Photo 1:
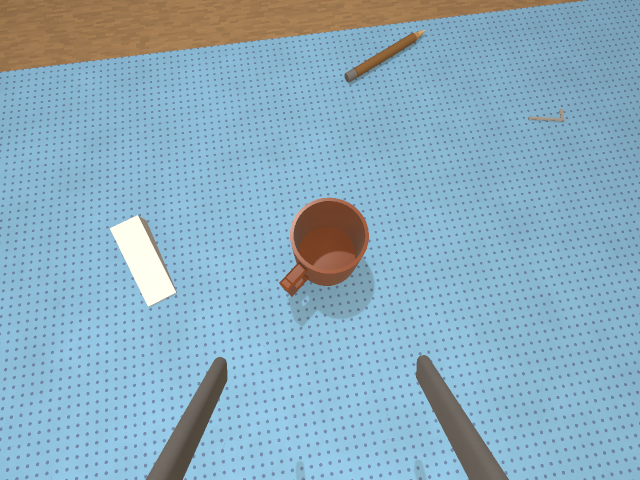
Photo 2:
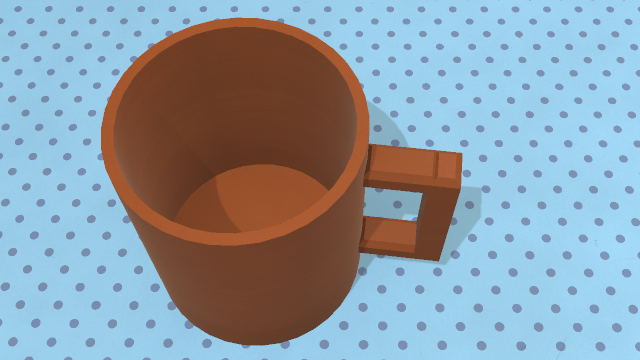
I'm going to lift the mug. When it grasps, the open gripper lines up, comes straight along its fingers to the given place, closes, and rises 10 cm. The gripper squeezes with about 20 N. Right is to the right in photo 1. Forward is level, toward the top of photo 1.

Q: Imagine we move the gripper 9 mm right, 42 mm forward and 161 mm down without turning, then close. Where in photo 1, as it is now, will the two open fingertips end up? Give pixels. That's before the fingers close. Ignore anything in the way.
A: (281, 306) and (375, 305)

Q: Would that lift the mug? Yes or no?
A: No
